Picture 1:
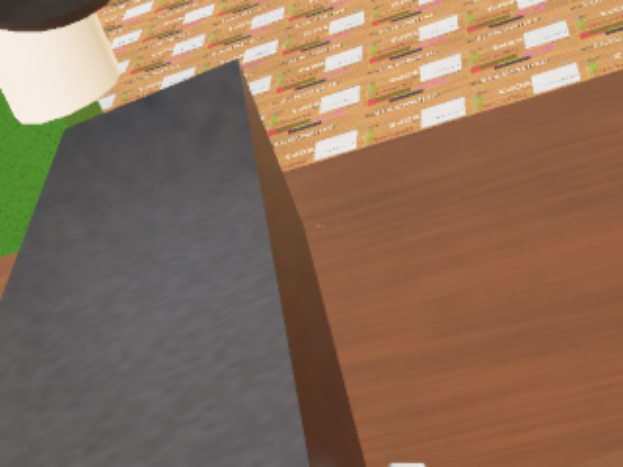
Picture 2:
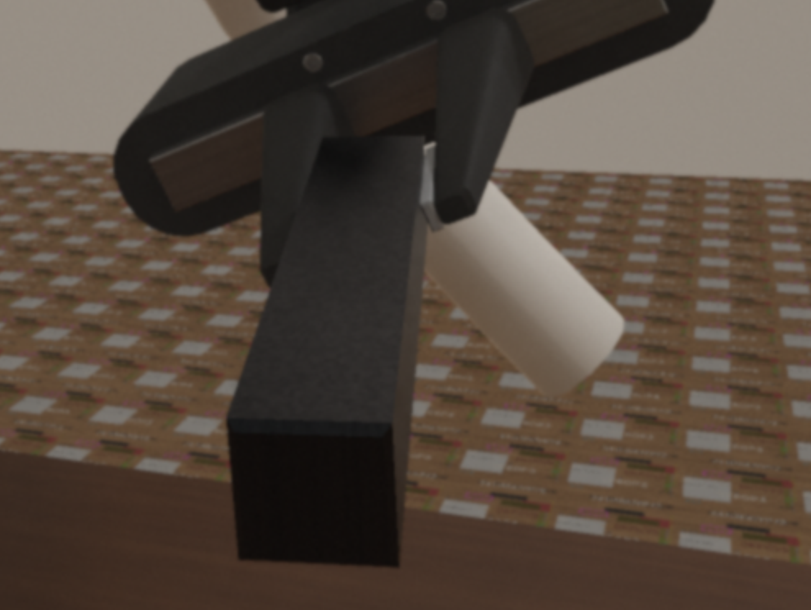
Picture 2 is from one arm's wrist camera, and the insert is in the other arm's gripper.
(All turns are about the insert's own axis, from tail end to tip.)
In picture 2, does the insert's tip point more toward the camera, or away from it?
Toward
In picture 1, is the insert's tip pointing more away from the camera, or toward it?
Away
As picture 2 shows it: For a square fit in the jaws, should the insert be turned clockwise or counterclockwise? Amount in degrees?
Counterclockwise, 22.2°
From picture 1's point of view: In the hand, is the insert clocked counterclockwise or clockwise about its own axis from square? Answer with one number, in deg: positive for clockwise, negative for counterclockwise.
-22.2
